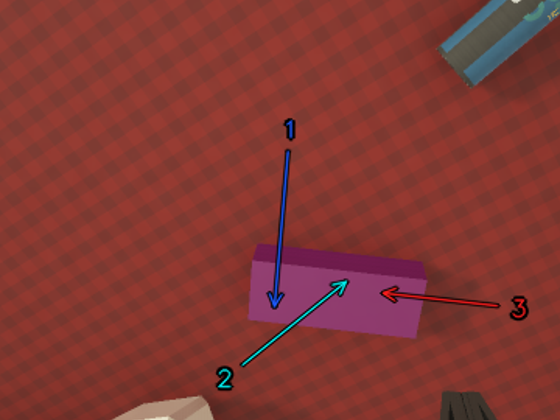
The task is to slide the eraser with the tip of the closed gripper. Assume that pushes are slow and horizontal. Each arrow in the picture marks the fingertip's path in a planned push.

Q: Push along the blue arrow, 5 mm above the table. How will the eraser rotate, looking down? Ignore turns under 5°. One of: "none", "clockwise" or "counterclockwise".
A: counterclockwise
